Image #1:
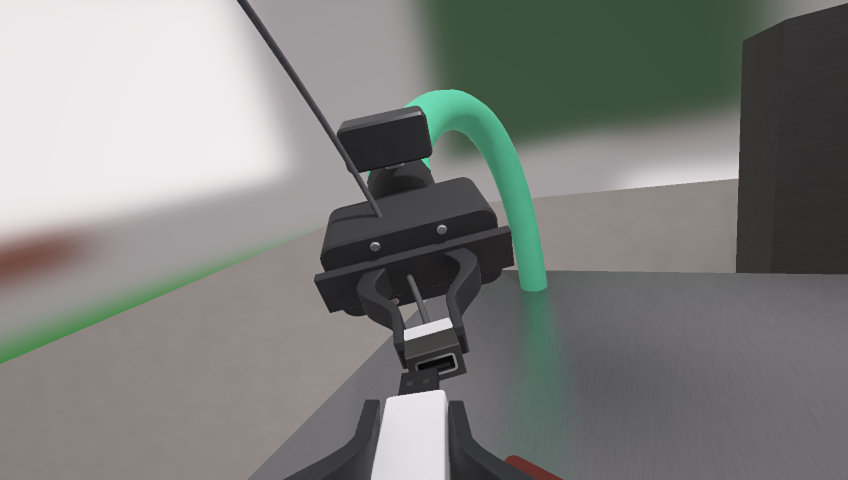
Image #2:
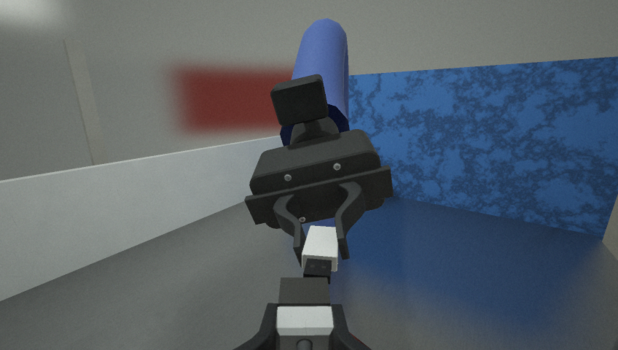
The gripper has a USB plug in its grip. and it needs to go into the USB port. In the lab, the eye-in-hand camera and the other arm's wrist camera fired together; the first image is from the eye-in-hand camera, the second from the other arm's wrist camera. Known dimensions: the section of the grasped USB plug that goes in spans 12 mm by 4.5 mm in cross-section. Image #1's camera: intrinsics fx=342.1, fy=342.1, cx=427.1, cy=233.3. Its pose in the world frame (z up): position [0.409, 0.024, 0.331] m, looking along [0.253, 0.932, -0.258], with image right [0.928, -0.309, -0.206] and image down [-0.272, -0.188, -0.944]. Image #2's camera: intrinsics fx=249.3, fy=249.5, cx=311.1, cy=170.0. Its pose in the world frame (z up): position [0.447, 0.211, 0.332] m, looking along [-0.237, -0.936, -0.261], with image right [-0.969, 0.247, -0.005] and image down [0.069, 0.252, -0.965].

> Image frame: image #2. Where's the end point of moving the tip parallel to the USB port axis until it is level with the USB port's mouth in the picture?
(317, 286)

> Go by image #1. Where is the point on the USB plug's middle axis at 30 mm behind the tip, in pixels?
(412, 461)

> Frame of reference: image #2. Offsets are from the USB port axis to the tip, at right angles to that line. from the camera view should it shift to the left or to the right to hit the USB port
to the left

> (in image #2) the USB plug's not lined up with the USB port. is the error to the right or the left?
to the right

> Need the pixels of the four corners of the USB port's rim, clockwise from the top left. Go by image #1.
(416, 364), (452, 354), (456, 367), (420, 378)

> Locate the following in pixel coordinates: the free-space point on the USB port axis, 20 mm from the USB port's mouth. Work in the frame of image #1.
(444, 403)

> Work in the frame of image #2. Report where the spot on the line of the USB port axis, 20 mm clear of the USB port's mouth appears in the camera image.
(303, 255)

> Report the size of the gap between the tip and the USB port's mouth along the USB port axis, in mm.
4.0 mm

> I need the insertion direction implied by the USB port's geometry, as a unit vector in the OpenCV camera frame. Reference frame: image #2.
[0.04, 0.35, -0.94]

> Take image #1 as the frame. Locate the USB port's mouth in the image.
(436, 366)

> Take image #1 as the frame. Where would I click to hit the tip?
(420, 375)

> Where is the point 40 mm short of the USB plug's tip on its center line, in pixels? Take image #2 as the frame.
(323, 235)

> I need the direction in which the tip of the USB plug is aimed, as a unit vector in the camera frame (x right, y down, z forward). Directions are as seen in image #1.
[0.05, -0.31, 0.95]

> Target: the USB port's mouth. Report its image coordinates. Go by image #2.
(303, 287)

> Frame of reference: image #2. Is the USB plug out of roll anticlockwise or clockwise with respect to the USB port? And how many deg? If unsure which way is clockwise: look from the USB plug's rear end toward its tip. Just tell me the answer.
Clockwise, 2°

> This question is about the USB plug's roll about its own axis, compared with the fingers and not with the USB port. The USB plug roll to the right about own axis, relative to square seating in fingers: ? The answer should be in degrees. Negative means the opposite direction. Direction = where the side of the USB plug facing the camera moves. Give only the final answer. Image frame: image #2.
14

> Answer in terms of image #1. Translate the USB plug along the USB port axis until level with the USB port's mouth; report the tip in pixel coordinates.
(419, 369)

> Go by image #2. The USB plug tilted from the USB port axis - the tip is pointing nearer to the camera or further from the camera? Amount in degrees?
Nearer, 8°

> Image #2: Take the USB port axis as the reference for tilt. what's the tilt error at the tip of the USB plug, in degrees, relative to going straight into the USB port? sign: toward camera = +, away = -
+8°

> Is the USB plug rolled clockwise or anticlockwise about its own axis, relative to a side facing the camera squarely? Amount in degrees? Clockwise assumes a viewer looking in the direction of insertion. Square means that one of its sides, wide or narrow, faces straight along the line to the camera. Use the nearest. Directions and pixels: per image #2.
Clockwise, 7°

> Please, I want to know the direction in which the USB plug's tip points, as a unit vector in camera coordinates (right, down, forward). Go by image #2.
[-0.12, 0.22, -0.97]

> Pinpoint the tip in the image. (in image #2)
(316, 279)
